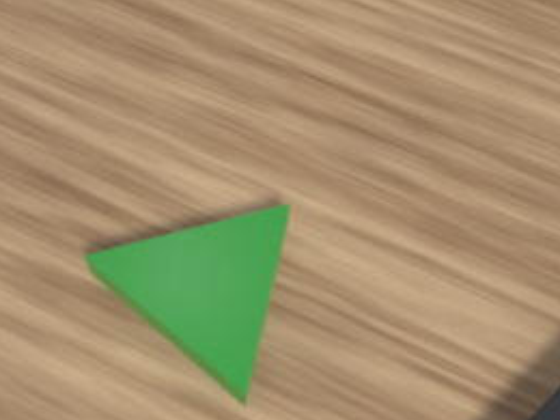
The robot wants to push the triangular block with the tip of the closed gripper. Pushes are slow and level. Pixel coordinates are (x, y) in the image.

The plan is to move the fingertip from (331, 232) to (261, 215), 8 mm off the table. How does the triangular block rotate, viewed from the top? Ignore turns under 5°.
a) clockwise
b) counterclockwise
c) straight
b
